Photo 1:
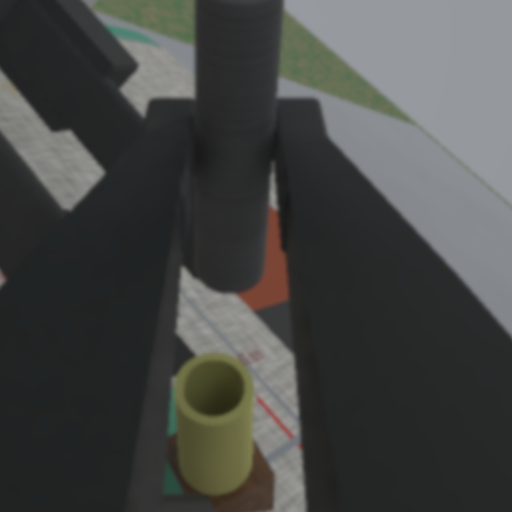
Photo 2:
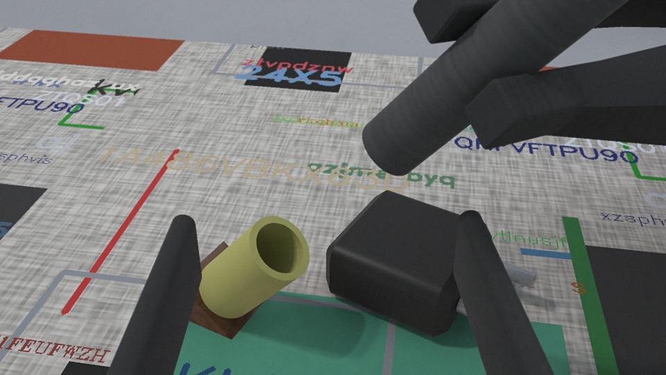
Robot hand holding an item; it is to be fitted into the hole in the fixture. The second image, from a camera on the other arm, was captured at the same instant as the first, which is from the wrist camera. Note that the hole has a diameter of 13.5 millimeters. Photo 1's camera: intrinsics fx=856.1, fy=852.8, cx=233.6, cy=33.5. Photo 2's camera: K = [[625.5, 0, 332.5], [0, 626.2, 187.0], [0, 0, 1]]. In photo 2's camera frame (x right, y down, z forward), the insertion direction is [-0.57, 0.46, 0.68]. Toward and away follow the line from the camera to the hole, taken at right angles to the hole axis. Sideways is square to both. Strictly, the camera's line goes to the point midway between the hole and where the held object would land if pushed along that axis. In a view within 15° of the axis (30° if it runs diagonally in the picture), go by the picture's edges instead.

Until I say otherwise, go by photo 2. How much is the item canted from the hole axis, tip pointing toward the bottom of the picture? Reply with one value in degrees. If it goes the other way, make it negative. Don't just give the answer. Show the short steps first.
Tip at [388, 148]
30 mm back along its center line: [495, 56]
If it were straight, that would be at [497, 60]
The difference has a component of 4.4 px toward the top of the picture
At about 5.81 px/mm, that's 4.4 / 5.81 = 0.8 mm
Its tail end leans asin(0.8 / 30) = 2° that way, so its tip points toward the bottom of the picture
Answer: 2
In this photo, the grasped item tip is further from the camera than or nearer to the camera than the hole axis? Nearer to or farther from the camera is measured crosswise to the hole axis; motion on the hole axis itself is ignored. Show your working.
Photo 2: tip at [388, 148], hole at [280, 247]
Photo 1: tip at [229, 265], hole at [214, 387]
Let g be the gap along the axis, d the offset away from photo 2's camera, and s the offset downward in photo 2
s ≈ -2.5 mm
In photo 2 it looks 29.6 mm out along the axis: 0.64 g + 0.77 d + 0.01 s = 29.6
In photo 1 it looks 20.9 mm out along the axis: 0.54 g - 0.79 d - 0.28 s = 20.9
Solving: g = 42.3 mm, d = 3.3 mm
Answer: further
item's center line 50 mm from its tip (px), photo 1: [237, 48]
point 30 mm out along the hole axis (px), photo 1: [211, 298]
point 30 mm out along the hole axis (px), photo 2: [351, 192]
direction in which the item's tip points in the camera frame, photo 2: [-0.56, 0.49, 0.67]
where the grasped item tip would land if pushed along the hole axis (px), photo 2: [281, 233]
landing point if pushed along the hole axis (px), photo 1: [230, 396]
